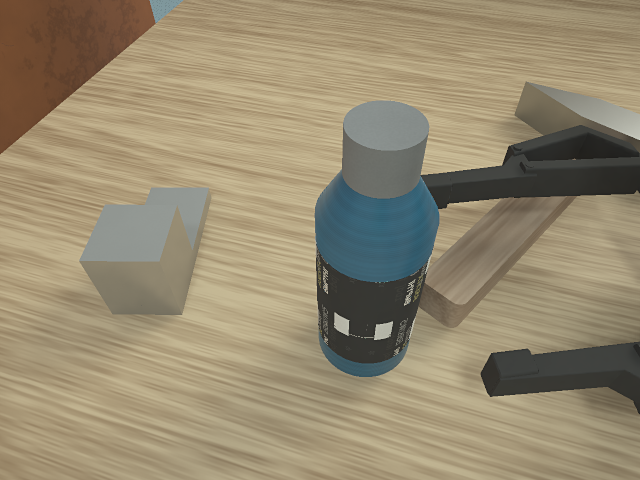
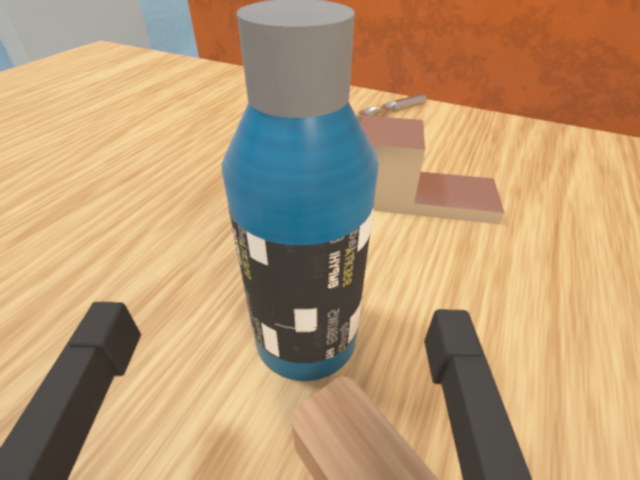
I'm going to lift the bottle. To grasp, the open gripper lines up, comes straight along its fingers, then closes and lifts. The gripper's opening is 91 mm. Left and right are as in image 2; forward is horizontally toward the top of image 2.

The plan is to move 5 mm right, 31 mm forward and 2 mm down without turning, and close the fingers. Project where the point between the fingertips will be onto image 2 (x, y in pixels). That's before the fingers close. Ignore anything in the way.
[300, 255]

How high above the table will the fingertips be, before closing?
56 mm

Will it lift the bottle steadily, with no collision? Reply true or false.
true

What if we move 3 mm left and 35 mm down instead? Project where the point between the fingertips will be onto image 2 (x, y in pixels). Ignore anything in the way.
[277, 377]

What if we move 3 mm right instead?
[289, 322]
